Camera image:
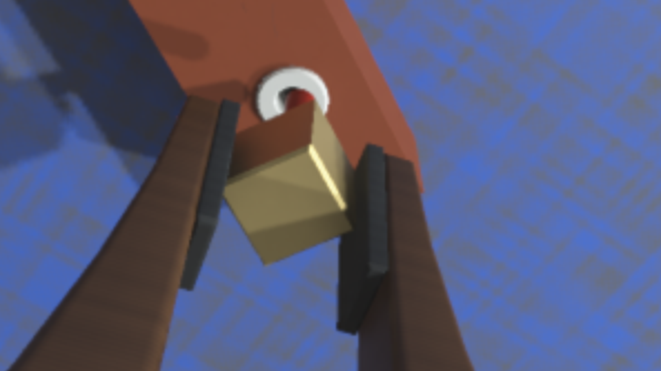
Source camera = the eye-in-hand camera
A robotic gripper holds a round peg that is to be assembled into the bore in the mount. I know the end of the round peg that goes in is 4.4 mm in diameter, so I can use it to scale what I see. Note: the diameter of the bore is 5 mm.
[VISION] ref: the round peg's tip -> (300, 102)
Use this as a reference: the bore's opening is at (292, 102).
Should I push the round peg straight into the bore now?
No. Shift the round peg 1.3 mm left and 3.4 mm away from the camera. Then guide it straight in.
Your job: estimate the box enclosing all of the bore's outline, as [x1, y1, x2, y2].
[275, 87, 308, 116]
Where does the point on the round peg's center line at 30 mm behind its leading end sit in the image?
(287, 207)
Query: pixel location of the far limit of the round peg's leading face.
(299, 116)
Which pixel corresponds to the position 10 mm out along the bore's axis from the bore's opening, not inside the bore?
(289, 131)
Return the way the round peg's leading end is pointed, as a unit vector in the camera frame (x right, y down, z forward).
[0.00, -0.40, 0.92]
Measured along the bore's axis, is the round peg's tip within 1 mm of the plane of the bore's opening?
No
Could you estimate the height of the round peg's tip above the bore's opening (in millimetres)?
7.0 mm
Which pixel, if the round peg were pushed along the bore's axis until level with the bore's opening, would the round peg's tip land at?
(301, 82)
